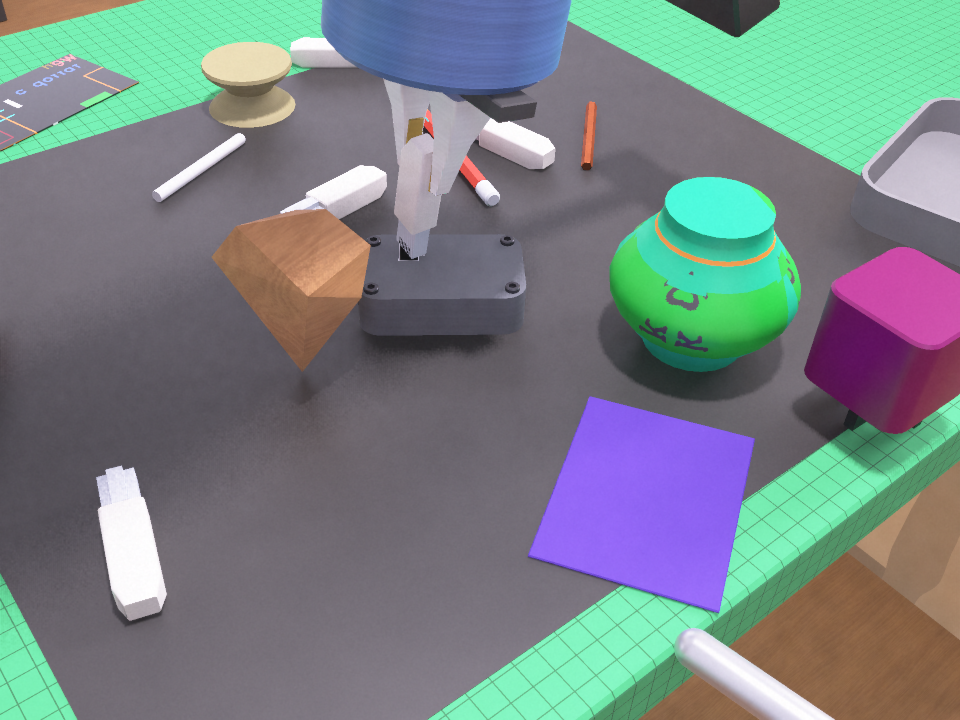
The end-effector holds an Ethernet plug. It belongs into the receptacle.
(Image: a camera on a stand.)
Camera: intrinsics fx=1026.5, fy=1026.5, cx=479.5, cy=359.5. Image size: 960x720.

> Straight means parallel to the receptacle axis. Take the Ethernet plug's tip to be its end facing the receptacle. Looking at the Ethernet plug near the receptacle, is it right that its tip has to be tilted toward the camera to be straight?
Yes

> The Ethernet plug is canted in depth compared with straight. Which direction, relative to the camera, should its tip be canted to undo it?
Toward the camera

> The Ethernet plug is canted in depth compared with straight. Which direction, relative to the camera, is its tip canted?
Away from the camera

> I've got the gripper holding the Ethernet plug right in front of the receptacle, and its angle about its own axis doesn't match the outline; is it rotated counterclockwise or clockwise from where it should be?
It's rotated 33° counterclockwise from where it should be.

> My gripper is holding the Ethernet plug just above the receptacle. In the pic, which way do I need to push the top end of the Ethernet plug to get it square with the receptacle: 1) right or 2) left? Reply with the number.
2

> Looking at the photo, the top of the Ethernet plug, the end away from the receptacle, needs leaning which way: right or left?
left

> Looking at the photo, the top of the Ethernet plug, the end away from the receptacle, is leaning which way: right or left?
right

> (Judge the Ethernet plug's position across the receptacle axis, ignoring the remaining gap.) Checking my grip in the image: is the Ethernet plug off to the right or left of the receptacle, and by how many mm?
Right, 1 mm
